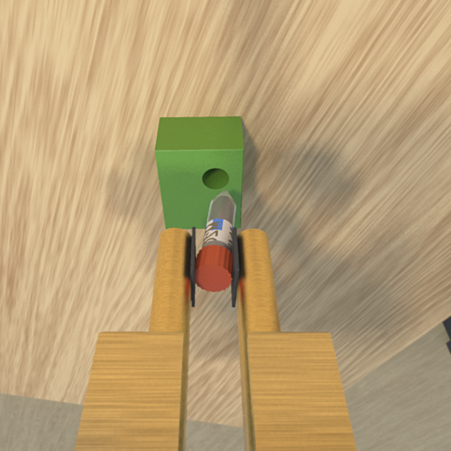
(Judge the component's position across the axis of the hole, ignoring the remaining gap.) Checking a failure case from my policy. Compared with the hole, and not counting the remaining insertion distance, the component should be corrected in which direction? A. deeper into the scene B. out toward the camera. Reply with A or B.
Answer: A
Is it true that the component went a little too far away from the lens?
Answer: No
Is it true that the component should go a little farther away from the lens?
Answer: Yes
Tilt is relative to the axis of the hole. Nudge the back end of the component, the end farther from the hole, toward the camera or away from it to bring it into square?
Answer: Away from it
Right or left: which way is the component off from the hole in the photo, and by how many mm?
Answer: Right, 3.4 mm
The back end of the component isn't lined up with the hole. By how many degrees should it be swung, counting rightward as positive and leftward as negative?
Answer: +6°
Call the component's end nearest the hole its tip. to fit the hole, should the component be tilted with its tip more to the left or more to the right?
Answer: left
